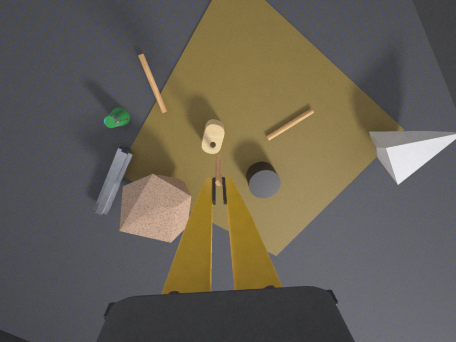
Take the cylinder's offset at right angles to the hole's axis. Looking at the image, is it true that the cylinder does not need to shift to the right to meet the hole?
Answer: Yes
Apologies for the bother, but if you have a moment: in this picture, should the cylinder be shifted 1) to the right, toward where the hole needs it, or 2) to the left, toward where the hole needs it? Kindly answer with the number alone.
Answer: 2
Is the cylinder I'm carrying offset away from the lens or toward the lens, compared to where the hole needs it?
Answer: It's offset away from the lens.
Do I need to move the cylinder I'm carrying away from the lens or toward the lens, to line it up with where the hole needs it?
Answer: I need to move it toward the lens.
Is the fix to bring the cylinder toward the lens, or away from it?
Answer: Toward the lens, 10.9 mm.
